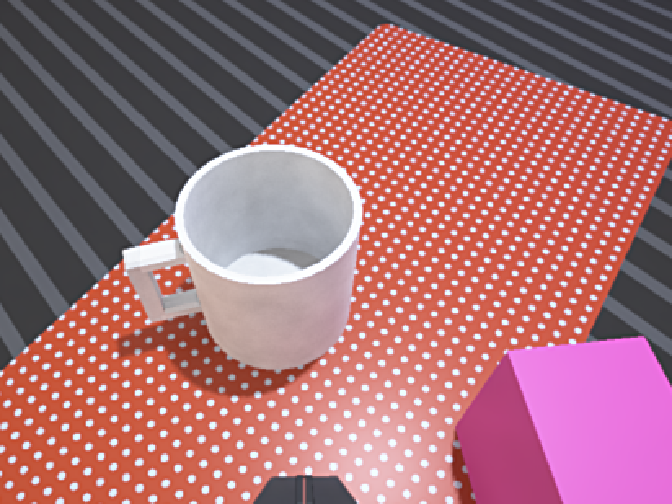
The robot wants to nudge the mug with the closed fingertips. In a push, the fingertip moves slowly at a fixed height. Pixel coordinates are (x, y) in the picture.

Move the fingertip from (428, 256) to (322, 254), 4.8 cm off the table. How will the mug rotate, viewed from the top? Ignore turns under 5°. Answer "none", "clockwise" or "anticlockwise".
none
